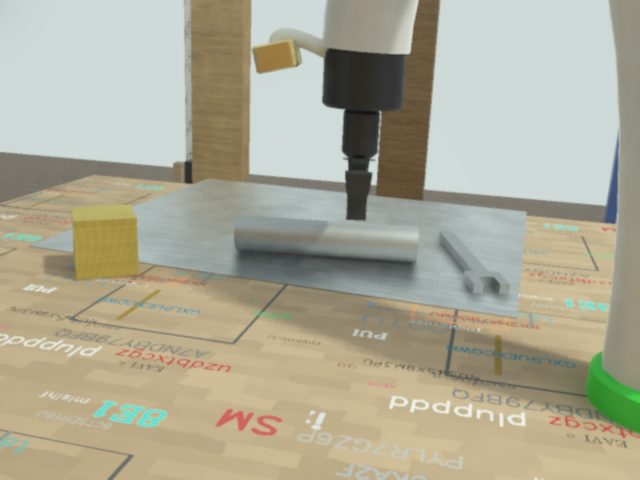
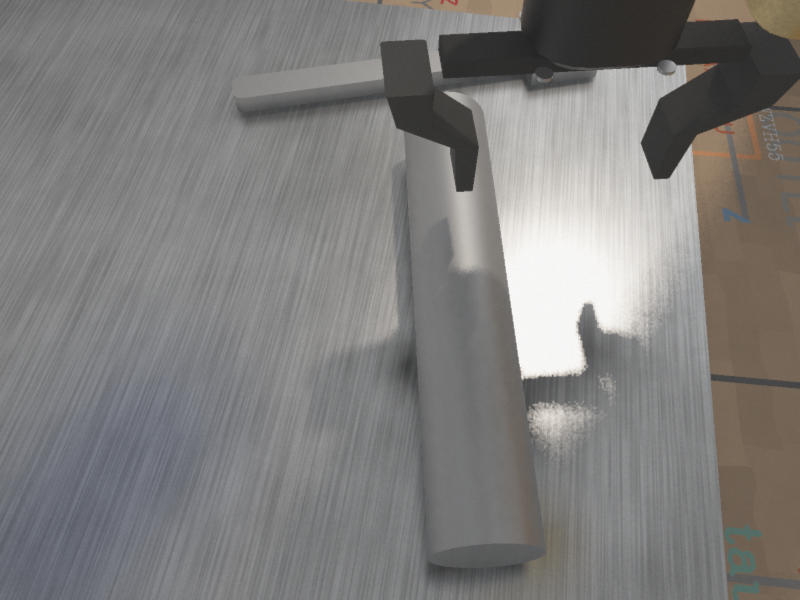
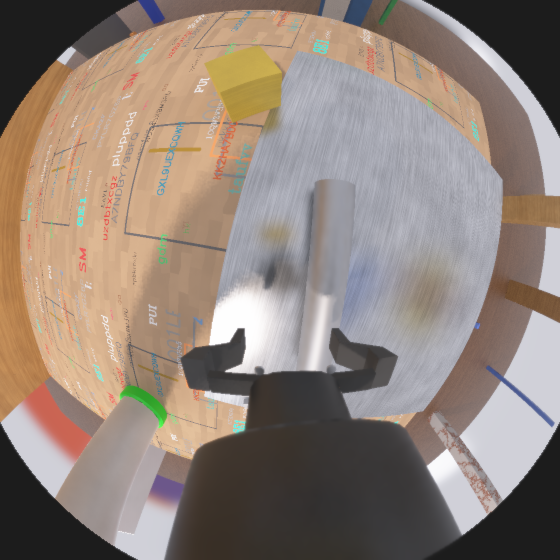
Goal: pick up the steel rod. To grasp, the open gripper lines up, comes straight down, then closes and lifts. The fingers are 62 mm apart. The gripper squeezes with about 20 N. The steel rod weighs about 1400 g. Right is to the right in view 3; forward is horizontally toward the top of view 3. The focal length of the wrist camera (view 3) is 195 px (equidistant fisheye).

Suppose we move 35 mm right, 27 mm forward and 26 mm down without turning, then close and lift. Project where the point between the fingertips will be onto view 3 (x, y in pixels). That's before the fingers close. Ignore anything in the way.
(329, 292)

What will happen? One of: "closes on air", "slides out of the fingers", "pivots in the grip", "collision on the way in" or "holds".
slides out of the fingers

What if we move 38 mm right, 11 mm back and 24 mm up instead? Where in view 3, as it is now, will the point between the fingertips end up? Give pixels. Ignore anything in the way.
(346, 368)

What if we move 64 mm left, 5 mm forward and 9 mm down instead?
(205, 326)

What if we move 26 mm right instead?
(323, 337)

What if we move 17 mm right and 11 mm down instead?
(309, 331)
